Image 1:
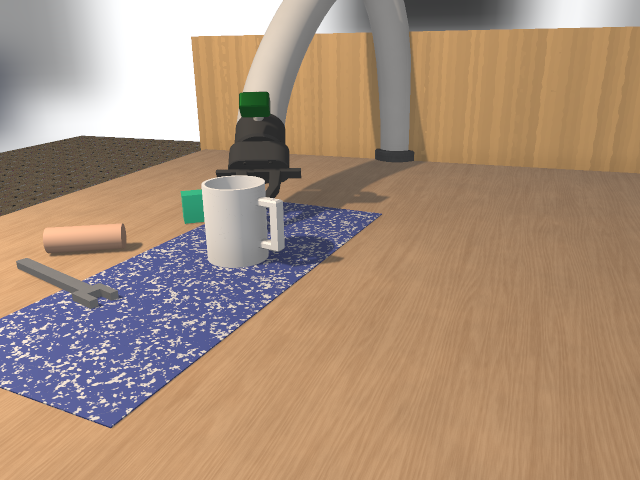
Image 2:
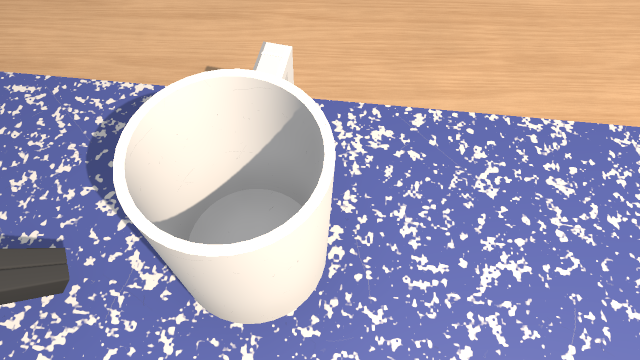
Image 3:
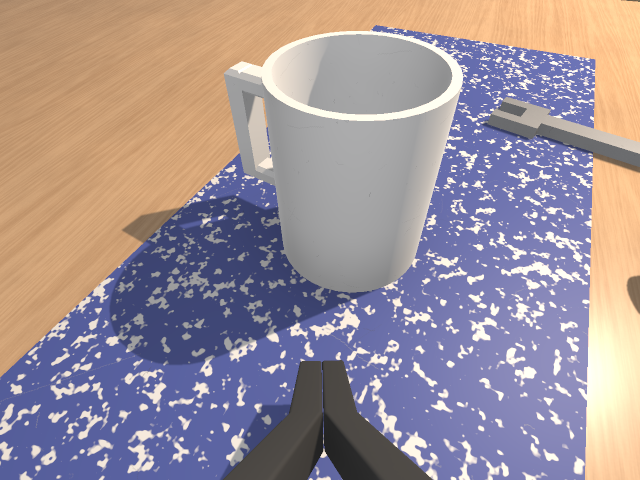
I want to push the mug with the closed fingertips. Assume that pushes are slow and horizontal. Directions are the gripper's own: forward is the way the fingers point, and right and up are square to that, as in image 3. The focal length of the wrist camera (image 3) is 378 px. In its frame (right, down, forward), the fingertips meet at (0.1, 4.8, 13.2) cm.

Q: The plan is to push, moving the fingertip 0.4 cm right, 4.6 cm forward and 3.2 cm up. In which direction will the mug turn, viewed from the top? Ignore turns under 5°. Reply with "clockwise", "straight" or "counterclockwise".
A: straight
